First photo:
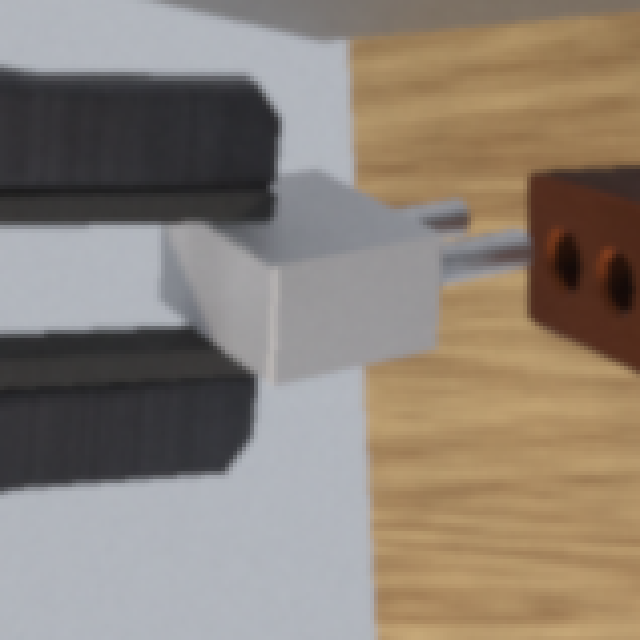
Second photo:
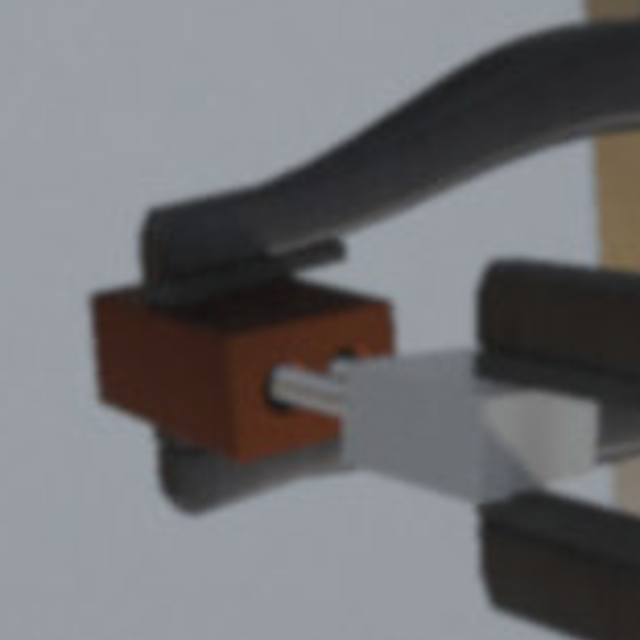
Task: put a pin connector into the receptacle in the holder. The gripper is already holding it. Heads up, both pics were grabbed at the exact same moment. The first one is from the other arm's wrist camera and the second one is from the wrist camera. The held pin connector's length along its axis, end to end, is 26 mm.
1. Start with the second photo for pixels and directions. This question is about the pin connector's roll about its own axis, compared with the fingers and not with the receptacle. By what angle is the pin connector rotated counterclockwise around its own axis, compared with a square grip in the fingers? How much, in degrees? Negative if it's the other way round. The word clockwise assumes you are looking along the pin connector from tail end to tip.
-1
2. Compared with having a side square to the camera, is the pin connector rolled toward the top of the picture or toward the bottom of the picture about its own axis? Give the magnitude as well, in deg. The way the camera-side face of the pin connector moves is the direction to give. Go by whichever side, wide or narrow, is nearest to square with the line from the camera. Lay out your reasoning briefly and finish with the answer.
Across its tip, its midline runs from (311, 393) to (312, 363)
Square to the camera, that would run from (308, 393) to (315, 363)
So it's rolled about 15° toward the bottom of the picture
Answer: down, 15 deg
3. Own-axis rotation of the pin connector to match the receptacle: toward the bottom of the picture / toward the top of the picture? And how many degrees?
down, 9 deg
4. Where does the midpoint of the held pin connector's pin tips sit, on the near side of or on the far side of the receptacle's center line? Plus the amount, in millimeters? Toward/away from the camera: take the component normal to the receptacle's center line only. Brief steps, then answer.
The second photo: tip at (311, 378), receptacle at (318, 380)
The first photo: tip at (488, 232), receptacle at (588, 271)
Let g be the gap along the axis, d the offset away from the second photo's camera, and s the offset downward in the second photo
s ≈ 0.0 mm
In the second photo it looks -0.6 mm out along the axis: 0.62 g + 0.79 d = -0.6
In the first photo it looks 7.7 mm out along the axis: 0.87 g - 0.38 d + 0.33 s = 7.7
Solving: g = 6.3 mm, d = -5.7 mm
Answer: near side, 5.7 mm
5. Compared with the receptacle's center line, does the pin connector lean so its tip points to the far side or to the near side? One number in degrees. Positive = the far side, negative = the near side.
-11
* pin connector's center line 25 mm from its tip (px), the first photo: (225, 282)
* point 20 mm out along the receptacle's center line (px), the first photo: (361, 291)
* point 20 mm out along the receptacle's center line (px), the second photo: (449, 424)
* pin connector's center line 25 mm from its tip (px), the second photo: (529, 435)
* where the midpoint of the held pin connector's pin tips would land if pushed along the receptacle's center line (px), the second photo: (274, 365)
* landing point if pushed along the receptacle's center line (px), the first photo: (556, 227)
